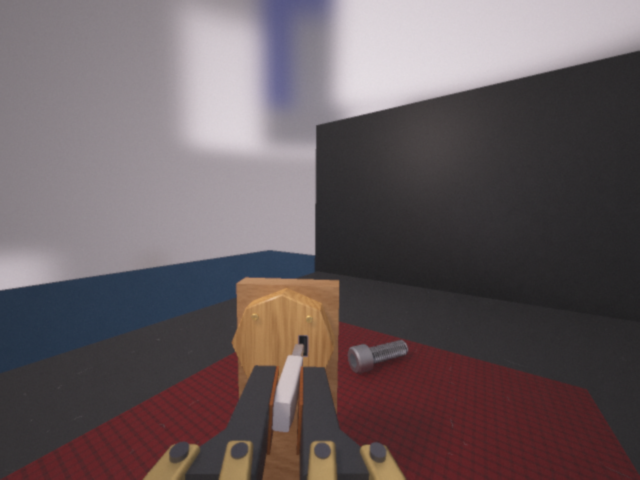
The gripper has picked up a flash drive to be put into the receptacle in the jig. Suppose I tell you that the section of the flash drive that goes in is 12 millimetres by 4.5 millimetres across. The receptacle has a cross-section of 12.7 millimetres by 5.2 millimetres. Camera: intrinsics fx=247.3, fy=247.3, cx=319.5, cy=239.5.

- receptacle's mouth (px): (303, 345)
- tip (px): (298, 354)
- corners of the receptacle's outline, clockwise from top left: (298, 335), (307, 335), (307, 356), (298, 355)
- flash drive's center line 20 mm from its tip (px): (291, 380)
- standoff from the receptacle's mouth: 16.5 mm
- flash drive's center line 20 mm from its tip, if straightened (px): (291, 379)
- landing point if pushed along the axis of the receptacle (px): (303, 339)
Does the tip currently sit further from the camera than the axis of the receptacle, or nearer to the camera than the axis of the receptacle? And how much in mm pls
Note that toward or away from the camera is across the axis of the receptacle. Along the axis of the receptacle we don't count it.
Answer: 4.0 mm nearer
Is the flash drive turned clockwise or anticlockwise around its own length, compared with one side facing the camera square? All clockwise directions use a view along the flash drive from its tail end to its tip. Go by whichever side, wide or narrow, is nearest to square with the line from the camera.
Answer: anticlockwise
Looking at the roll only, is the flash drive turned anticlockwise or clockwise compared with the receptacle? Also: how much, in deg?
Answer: 3° clockwise
